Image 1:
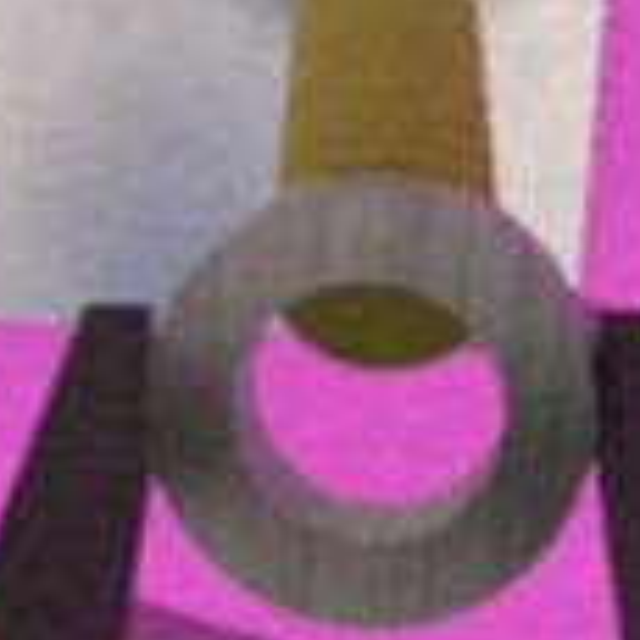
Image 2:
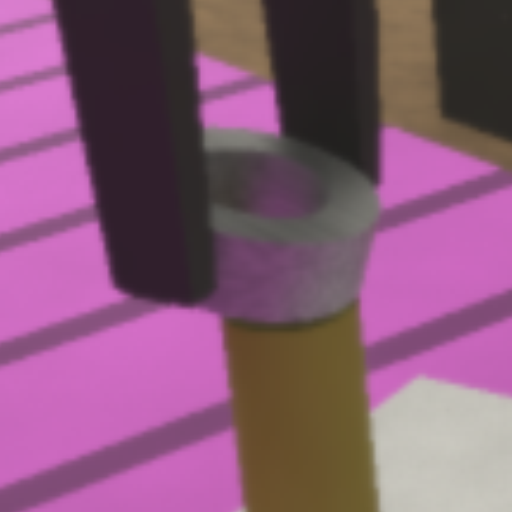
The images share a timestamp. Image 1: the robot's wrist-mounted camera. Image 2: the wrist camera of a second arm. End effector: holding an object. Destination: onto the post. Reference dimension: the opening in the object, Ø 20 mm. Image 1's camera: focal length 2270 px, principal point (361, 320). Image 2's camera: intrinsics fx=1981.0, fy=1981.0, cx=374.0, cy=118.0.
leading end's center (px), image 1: (382, 380)
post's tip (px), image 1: (386, 268)
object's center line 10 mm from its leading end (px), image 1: (369, 409)
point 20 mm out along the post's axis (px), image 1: (386, 392)
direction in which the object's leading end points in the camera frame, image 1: [0.10, -0.19, 0.98]
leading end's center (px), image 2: (241, 258)
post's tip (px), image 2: (289, 302)
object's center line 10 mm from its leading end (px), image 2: (255, 193)
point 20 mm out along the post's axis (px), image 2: (273, 162)
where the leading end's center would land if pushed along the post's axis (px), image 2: (245, 293)
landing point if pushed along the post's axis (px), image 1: (382, 350)

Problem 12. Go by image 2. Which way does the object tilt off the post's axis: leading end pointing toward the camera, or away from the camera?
away

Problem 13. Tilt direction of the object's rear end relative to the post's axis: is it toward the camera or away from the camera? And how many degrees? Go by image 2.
toward, 6 degrees

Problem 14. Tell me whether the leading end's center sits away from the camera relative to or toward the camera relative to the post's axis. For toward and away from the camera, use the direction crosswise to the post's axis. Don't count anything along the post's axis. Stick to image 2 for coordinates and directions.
away

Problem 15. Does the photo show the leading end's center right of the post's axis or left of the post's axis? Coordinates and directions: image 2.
left

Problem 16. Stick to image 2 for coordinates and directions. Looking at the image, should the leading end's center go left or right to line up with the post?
right

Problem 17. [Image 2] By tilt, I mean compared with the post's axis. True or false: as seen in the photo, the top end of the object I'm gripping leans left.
False
